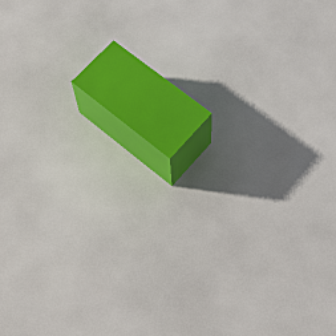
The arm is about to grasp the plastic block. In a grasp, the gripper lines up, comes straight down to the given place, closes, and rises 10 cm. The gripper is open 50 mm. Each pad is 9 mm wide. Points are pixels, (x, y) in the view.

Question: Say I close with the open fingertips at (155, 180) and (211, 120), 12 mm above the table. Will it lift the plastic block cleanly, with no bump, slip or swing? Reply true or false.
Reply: true
